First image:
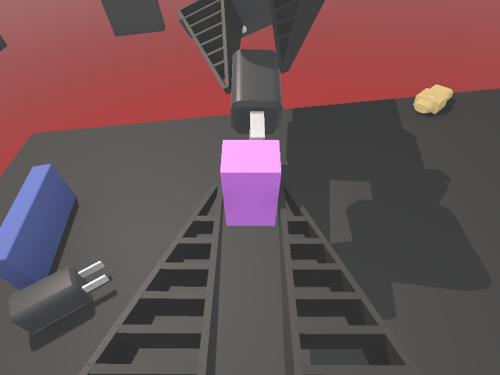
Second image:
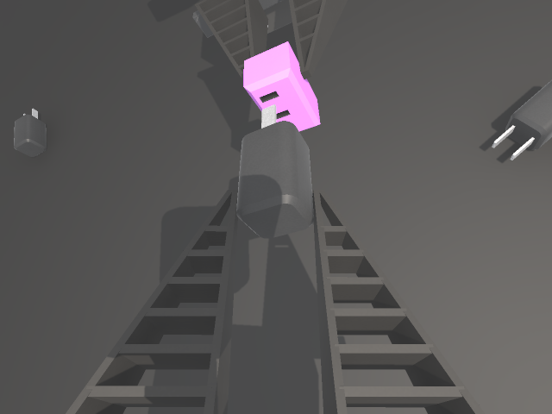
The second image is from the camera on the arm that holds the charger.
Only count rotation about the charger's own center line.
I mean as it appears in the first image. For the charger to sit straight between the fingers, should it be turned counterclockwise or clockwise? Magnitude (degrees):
27° counterclockwise
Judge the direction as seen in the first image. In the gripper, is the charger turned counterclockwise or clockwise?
clockwise
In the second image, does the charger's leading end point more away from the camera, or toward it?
away
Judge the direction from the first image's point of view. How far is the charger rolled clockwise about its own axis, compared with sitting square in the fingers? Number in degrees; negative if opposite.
+27
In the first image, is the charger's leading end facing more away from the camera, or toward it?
toward
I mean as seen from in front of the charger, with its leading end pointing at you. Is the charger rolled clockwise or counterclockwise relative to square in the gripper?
clockwise
